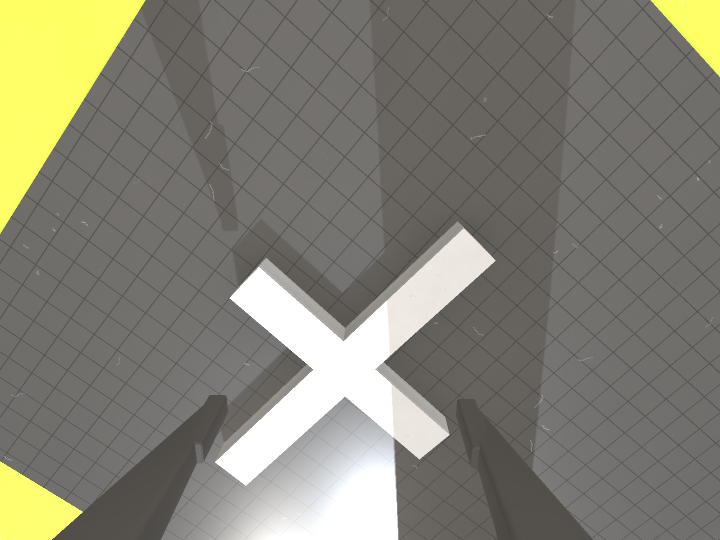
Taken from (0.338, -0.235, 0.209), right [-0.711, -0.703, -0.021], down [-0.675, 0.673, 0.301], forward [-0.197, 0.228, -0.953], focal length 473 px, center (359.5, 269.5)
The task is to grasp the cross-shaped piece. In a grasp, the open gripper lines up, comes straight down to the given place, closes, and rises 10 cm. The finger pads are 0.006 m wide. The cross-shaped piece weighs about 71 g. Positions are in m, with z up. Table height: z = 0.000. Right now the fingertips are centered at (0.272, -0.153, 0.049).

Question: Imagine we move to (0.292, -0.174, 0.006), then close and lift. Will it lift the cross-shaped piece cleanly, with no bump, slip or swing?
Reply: No.

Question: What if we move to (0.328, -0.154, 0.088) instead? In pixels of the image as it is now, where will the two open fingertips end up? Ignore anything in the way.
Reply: (43, 355) and (350, 360)

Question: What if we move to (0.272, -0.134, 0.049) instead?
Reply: (198, 432) and (421, 436)

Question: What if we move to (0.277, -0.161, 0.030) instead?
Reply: (244, 358) and (455, 361)

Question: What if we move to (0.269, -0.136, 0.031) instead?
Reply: (221, 407) and (425, 410)
